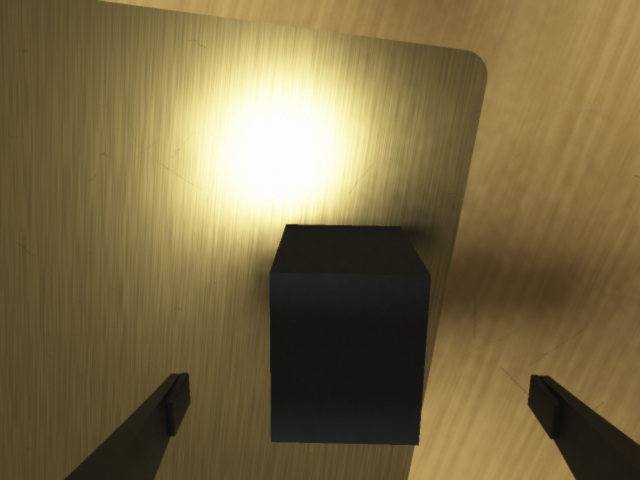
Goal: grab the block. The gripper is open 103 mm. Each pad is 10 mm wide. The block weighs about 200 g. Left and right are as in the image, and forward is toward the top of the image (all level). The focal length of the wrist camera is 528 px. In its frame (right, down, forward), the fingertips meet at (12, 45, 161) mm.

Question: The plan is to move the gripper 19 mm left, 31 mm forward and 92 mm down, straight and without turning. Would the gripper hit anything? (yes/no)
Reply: yes

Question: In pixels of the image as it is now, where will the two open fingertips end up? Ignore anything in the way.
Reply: (195, 223) and (419, 223)

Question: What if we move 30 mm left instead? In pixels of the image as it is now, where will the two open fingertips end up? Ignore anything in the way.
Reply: (93, 386) and (430, 388)
